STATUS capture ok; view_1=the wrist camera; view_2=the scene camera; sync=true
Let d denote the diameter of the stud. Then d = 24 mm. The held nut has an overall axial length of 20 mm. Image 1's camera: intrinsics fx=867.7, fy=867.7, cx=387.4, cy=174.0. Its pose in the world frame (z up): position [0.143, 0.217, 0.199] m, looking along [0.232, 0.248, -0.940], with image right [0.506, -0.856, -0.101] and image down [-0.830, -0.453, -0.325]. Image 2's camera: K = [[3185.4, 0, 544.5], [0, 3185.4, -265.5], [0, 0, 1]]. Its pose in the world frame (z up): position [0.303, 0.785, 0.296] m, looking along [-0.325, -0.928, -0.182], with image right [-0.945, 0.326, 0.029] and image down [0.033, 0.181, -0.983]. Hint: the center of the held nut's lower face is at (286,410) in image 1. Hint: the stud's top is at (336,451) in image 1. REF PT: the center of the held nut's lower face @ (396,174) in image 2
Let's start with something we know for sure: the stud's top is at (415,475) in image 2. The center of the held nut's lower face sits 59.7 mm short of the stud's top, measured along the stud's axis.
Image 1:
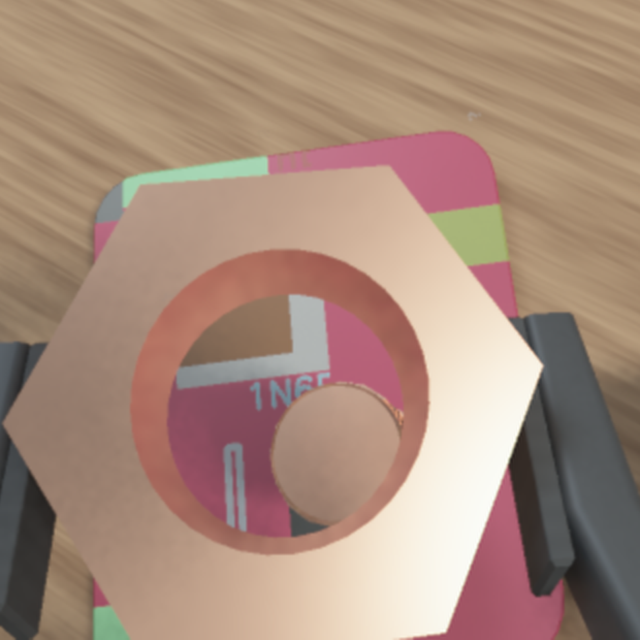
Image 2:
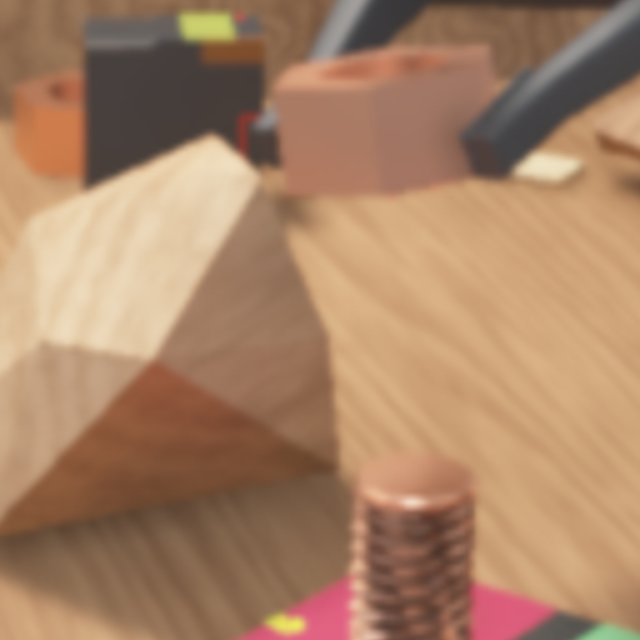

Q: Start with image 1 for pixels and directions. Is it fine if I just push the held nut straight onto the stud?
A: No. Tilt the held nut's tail end 11.1° left, pivoting on its leading end. Shift the held nut 4 mm left and 3 mm down in the image. Then slide it straight on.
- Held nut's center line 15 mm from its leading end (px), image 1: (284,398)
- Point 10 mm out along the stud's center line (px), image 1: (327,450)
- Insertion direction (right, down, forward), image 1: [0.10, 0.32, 0.94]
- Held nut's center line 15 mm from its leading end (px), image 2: (386,95)
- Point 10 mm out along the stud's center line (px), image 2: (416,426)
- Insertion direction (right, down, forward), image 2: [-0.03, 0.98, 0.18]
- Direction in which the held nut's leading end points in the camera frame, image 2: [0.12, 0.99, 0.06]
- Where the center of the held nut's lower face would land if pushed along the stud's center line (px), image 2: (390,473)
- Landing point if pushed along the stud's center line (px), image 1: (360,434)
